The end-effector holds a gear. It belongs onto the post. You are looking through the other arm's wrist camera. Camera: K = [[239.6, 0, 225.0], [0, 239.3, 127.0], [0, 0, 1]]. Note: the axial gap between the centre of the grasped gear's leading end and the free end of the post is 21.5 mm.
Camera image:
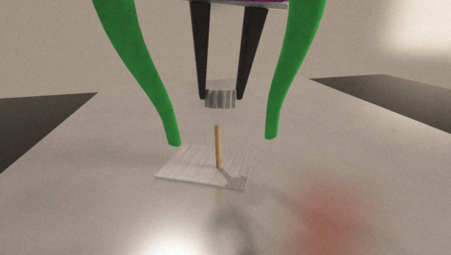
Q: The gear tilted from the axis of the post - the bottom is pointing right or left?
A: left
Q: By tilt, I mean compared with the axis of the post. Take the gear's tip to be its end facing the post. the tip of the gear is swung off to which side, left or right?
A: left
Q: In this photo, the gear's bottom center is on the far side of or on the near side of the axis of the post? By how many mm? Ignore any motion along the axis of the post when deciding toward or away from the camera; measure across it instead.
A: Unclear from this view: probably between 3 mm to the near side and 11 mm to the far side. I'd look again from closer, or from another side.
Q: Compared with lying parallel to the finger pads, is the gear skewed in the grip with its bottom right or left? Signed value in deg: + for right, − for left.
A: 0
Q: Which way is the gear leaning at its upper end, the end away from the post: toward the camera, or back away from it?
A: Back away from it
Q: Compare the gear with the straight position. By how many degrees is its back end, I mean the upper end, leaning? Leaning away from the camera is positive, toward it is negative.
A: +12°
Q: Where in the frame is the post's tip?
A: (217, 125)
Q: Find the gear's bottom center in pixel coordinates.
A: (220, 107)
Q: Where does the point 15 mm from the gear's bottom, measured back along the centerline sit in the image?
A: (220, 93)
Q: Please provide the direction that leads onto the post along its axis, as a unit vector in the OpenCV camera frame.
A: [0.02, 0.92, 0.39]
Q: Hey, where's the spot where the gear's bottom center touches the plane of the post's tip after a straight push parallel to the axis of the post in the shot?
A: (221, 124)
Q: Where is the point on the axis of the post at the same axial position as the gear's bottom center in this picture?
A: (216, 107)
